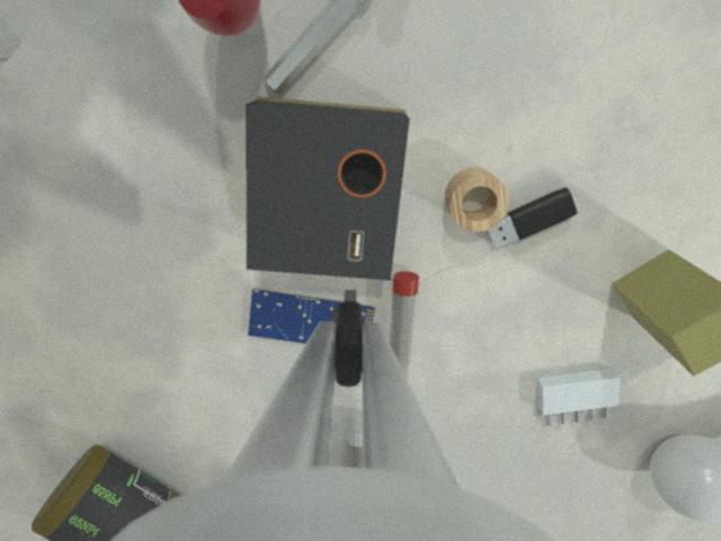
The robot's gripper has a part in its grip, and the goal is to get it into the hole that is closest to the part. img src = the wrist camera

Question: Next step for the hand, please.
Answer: Roll the part 4° clockwise, as seen from its rear end. Shift the part 1.4 mm right and 7.4 mm closer to the camera. Then guide it straight in.
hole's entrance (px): (355, 246)
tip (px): (350, 304)
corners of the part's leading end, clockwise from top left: (344, 289), (357, 289), (356, 319), (344, 319)
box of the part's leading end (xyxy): [344, 289, 357, 319]
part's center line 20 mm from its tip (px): (349, 331)
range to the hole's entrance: 21.5 cm
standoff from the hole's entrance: 40.2 mm
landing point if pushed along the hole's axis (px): (352, 261)
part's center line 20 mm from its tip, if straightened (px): (349, 332)
